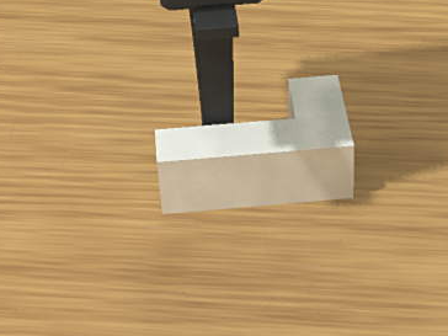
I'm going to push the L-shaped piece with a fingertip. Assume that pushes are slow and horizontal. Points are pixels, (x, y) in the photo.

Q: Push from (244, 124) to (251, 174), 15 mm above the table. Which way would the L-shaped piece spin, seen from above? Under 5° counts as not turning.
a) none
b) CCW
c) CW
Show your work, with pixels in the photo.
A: In the photo, it goes mostly down.
The center of mass is at (271, 152).
The push's line passes left of the center of mass.
Pushing down, left of the center of mass, turns it counterclockwise.
Answer: b
